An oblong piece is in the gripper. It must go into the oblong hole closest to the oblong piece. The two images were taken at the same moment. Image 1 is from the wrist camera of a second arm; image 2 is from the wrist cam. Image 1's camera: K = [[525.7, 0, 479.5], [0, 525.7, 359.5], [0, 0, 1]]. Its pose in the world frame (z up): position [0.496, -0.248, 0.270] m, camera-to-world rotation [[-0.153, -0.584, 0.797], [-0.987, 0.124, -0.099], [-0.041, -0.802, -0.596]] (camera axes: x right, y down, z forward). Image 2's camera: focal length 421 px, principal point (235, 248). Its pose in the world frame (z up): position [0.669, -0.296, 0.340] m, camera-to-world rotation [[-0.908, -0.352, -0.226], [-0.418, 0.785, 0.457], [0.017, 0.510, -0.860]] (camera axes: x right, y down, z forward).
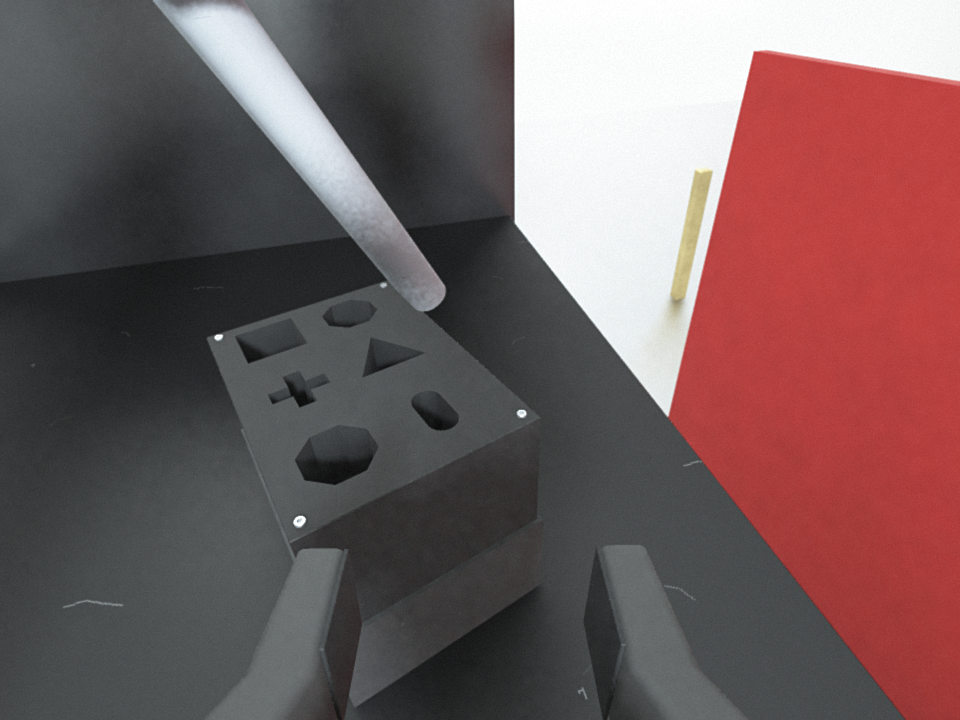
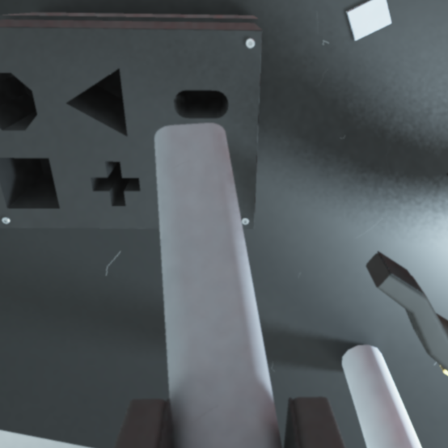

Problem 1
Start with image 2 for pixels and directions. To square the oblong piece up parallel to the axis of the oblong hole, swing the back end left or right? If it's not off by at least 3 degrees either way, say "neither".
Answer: left
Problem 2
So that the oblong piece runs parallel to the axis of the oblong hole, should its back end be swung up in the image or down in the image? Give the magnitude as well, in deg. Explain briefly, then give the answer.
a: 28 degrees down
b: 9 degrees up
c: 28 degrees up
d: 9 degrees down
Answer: Tip at (190, 137)
50 mm back along its center line: (203, 249)
If it were straight, that would be at (176, 188)
The difference has a component of 70.8 px down in the image
At about 3.01 px/mm, that's 70.8 / 3.01 = 23.5 mm
Its back end leans asin(23.5 / 50) = 28° that way, so its tip points up in the image
Final answer: c
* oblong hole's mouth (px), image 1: (434, 409)
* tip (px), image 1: (418, 285)
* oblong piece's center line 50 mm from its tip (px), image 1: (336, 180)
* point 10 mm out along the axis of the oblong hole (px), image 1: (432, 391)
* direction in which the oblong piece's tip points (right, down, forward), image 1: [0.36, 0.47, 0.81]
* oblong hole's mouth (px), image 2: (201, 104)
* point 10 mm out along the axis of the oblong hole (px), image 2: (200, 109)
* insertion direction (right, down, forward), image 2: [-0.02, -0.51, 0.86]
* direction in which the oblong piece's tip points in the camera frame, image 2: [-0.14, -0.85, 0.51]
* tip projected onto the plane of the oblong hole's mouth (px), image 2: (199, 104)
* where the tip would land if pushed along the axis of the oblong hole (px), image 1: (433, 408)
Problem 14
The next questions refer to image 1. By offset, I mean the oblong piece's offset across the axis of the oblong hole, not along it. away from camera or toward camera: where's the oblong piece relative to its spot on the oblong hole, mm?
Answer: away from camera, 0.9 mm
